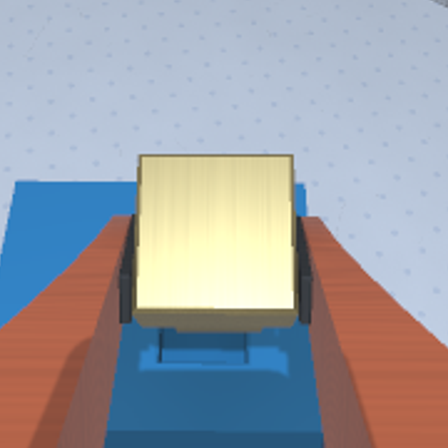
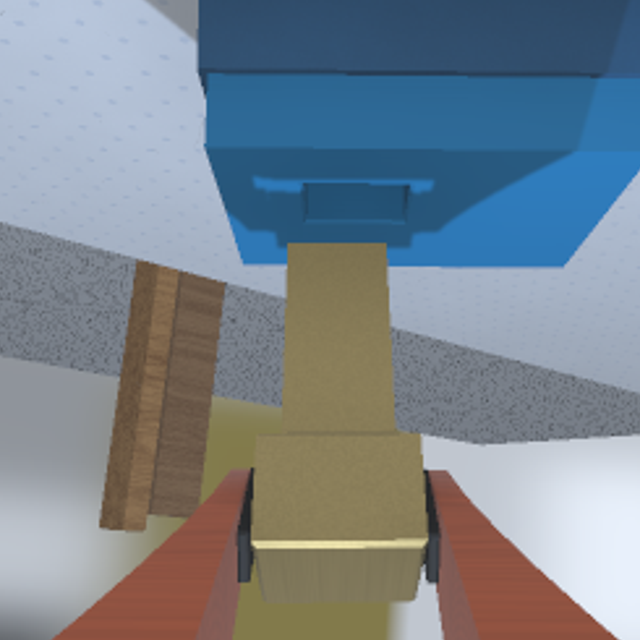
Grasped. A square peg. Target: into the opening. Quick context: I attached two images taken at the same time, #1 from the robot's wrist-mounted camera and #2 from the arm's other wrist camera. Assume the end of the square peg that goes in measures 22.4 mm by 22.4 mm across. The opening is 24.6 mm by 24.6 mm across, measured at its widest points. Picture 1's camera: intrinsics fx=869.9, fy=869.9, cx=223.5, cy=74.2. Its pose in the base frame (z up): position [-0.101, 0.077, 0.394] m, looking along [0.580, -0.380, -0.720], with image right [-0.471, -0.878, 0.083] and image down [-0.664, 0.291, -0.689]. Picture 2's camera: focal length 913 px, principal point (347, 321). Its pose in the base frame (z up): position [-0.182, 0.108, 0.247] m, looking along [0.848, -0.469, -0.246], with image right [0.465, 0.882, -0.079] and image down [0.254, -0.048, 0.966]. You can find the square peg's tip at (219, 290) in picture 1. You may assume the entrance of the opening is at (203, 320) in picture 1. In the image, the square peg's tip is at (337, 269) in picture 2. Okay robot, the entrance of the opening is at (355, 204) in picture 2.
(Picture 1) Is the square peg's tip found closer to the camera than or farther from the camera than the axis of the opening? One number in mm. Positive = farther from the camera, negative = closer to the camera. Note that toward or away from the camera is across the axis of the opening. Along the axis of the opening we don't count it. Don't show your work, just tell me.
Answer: +0.2
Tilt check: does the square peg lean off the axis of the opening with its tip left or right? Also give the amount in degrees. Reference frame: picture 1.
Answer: right, 1°
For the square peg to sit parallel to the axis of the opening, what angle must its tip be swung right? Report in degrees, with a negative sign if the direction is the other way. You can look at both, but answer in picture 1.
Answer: -1
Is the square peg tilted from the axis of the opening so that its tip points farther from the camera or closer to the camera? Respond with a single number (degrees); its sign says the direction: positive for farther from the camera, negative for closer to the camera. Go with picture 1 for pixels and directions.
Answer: +21
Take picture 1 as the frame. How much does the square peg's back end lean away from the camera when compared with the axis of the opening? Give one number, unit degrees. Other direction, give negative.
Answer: -21
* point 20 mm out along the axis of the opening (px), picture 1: (203, 284)
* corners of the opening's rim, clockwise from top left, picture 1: (162, 281), (245, 282), (247, 361), (158, 361)
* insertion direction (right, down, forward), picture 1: [-0.01, 0.69, 0.72]
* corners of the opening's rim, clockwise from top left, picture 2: (303, 184), (410, 185), (403, 223), (306, 222)
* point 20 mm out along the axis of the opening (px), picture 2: (355, 284)
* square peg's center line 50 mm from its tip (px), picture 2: (338, 460)
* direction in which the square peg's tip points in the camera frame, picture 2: [-0.01, -0.82, 0.58]
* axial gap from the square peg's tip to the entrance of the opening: 16.5 mm
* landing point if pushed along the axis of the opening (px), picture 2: (337, 204)
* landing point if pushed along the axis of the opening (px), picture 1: (218, 319)
